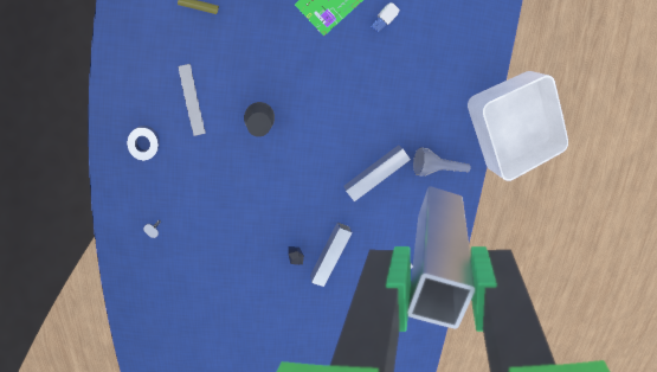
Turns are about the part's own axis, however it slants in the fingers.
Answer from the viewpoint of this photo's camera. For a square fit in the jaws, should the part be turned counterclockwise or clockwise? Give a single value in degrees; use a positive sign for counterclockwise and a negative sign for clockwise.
18
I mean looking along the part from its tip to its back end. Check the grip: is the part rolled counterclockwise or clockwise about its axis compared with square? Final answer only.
counterclockwise
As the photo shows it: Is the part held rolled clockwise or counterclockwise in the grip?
clockwise
